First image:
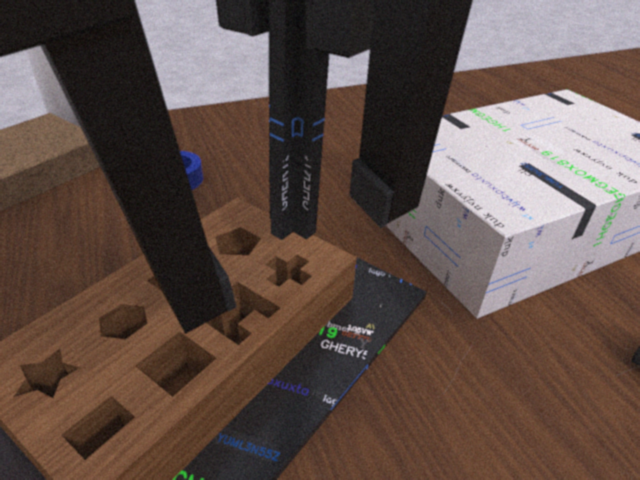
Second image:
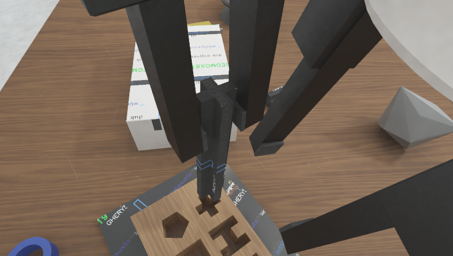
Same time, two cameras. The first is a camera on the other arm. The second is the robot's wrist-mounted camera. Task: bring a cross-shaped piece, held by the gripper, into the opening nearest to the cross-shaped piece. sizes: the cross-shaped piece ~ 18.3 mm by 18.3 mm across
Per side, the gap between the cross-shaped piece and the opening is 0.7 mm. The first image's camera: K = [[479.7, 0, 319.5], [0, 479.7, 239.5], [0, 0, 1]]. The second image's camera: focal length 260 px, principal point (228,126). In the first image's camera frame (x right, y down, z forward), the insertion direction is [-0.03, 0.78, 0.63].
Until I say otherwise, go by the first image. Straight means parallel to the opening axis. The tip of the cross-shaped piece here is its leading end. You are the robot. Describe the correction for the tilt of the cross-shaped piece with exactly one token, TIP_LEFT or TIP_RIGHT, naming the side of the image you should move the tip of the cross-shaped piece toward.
TIP_RIGHT
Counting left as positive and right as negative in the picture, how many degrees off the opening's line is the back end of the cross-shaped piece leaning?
-2°
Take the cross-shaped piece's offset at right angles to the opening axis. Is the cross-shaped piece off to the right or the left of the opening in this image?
The right
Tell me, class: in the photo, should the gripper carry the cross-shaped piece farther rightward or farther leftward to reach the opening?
It should carry it farther leftward.
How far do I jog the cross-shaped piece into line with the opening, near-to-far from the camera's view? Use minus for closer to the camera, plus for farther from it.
+1.6 mm
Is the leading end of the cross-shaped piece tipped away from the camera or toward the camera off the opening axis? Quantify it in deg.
away, 2 deg
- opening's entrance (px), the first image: (288,270)
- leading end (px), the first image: (292,225)
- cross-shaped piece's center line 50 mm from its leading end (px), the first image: (296,99)
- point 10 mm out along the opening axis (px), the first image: (287,251)
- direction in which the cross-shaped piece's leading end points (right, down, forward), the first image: [-0.06, 0.76, 0.65]
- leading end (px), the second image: (210,189)
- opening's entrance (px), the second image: (208,204)
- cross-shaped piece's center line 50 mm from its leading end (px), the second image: (212,150)
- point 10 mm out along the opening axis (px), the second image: (207,199)
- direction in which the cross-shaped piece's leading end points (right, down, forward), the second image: [-0.08, 0.63, 0.77]
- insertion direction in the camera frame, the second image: [-0.04, 0.62, 0.79]
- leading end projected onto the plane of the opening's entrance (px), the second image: (210,202)
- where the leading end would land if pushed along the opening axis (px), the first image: (292,272)
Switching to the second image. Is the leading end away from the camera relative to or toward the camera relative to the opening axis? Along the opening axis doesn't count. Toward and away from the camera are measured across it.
away
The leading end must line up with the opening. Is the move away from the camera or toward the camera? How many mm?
toward, 1.2 mm
